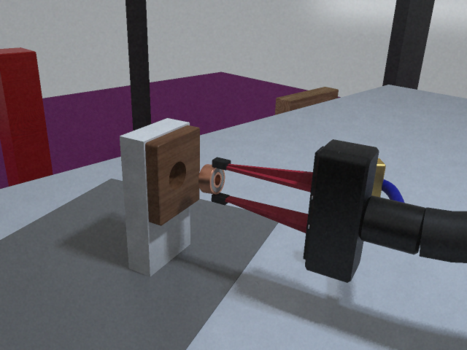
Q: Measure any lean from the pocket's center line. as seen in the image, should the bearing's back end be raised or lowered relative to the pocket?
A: it should be lowered.
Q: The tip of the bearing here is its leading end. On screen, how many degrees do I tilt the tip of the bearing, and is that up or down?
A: 6°, up
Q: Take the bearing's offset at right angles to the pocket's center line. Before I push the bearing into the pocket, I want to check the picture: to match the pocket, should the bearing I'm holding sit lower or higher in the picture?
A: lower
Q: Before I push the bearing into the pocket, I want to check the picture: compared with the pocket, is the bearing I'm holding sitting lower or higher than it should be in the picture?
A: higher
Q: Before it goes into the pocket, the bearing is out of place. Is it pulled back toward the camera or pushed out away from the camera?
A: Pushed out
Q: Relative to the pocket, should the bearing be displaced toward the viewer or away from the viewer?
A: Toward the viewer
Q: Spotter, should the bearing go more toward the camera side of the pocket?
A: Yes
